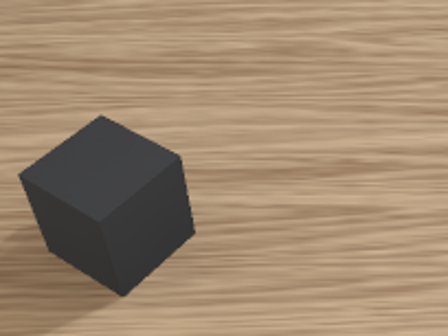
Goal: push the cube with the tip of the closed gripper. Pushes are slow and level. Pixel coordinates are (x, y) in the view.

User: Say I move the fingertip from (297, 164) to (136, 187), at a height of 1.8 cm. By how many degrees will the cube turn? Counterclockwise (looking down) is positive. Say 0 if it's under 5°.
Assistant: 0

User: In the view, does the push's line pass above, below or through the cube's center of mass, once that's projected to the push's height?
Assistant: Through it

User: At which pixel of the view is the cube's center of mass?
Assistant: (112, 205)
